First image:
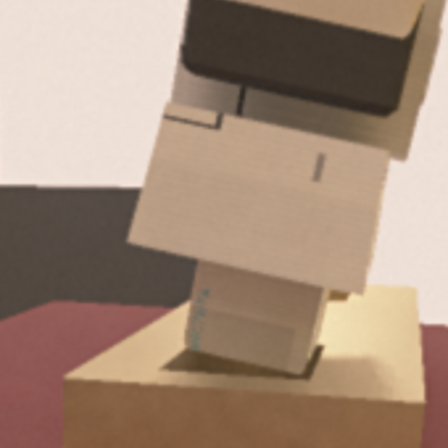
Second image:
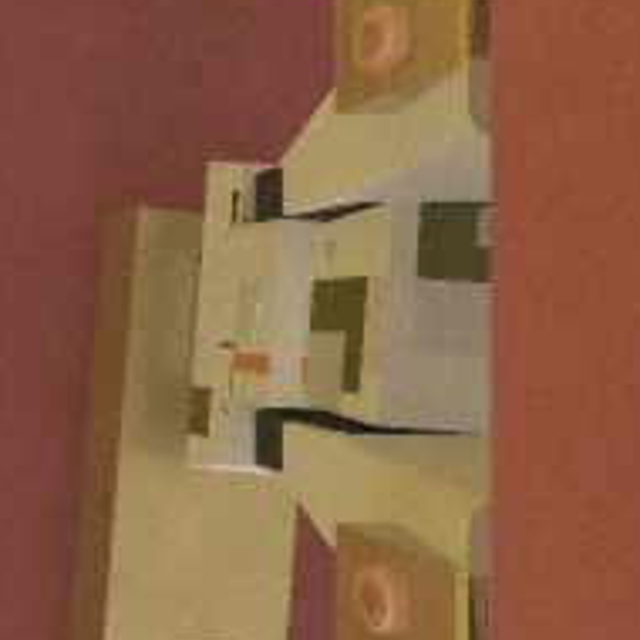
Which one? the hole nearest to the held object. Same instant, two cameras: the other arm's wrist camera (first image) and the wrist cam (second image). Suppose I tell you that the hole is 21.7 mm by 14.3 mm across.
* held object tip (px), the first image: (254, 347)
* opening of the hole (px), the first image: (249, 356)
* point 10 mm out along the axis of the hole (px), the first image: (253, 254)
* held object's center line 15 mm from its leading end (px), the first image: (287, 192)
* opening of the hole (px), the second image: (231, 325)
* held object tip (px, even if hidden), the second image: (231, 319)
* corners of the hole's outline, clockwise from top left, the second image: (195, 253), (276, 262), (265, 395), (185, 389)
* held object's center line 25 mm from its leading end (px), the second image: (315, 318)
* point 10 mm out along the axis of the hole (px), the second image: (270, 325)
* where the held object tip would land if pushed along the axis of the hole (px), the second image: (227, 319)
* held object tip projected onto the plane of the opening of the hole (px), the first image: (254, 358)
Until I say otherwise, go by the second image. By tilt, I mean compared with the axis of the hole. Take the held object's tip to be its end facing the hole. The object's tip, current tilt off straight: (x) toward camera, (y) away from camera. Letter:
y
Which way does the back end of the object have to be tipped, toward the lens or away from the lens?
Away from the lens
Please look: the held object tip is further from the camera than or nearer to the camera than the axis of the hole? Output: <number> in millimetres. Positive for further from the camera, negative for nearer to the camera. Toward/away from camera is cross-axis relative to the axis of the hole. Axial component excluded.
-0.6
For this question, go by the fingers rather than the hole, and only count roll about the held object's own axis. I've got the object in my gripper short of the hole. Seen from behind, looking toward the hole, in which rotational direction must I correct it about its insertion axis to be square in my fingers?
Counter-clockwise
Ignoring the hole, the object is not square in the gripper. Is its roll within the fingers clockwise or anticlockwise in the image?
Clockwise
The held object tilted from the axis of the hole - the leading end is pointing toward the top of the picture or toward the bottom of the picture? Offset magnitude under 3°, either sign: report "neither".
neither
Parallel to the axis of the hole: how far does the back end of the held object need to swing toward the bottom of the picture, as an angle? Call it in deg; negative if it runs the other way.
0
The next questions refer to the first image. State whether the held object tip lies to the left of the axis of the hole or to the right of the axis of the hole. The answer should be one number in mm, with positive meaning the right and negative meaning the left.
0.5
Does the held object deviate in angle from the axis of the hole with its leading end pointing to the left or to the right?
left
